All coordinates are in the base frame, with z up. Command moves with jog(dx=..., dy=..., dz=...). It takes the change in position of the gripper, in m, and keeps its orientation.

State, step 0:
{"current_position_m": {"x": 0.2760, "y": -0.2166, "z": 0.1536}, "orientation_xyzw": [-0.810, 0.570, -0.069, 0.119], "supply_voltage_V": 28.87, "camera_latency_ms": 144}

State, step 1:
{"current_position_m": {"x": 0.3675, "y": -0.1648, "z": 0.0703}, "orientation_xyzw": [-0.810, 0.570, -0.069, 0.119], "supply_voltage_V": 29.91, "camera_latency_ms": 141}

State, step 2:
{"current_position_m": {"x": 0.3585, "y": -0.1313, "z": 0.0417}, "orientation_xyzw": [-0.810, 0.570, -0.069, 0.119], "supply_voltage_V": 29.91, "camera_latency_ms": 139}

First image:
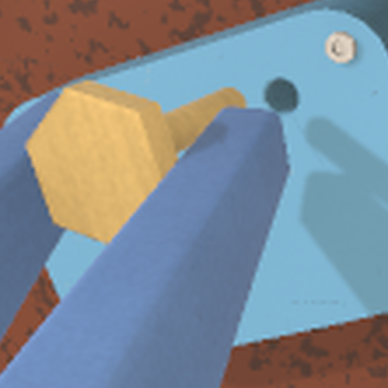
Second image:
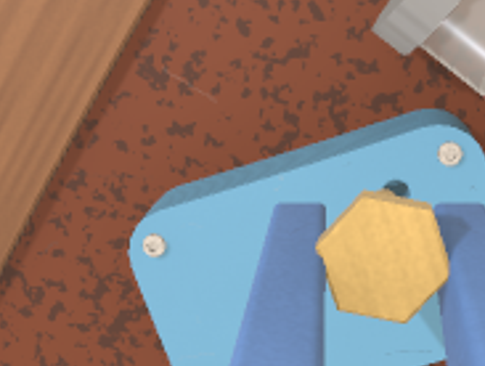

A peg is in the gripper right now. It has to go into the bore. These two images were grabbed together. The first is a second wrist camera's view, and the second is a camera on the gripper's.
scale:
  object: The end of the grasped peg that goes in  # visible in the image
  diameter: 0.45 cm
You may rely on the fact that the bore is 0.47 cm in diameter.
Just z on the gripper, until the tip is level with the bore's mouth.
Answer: jog(dx=0.0000, dy=0.0000, dz=-0.0100)
